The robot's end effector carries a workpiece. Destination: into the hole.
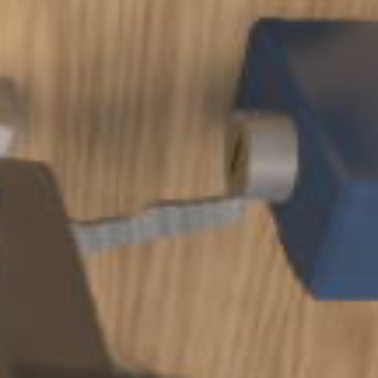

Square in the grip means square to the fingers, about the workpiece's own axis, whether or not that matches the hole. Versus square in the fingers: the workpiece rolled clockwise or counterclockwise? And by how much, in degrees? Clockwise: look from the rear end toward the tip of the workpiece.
Unclear from this view: probably between 11° clockwise and 26° counterclockwise. A closer look or another angle would help.
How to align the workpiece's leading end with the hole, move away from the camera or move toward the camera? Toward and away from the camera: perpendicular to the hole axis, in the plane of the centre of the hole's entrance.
Away
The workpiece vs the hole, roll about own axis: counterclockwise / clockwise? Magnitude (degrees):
Can't tell exactly from this view: somewhere between 24° clockwise and 13° counterclockwise. I'd look again from closer, or from another side.
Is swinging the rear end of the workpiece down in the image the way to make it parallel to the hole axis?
No
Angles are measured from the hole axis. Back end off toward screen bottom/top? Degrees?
Toward screen bottom, 12°
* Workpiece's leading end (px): (246, 199)
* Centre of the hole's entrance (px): (236, 155)
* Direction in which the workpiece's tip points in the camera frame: [0.98, -0.19, 0.02]
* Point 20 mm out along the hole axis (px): (138, 154)
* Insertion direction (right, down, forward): [1.00, 0.01, 0.05]
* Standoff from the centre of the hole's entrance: 2.6 mm
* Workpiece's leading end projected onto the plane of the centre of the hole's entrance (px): (260, 199)
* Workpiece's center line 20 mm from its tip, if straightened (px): (140, 198)
